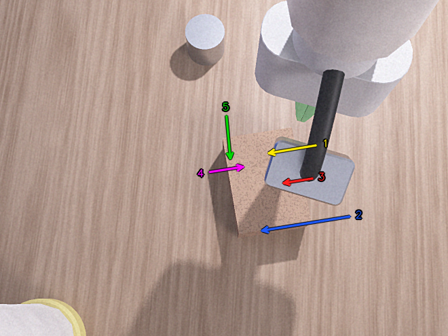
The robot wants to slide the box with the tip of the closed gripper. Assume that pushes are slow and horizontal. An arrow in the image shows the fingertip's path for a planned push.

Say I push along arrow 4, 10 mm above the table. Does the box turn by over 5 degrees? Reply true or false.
true
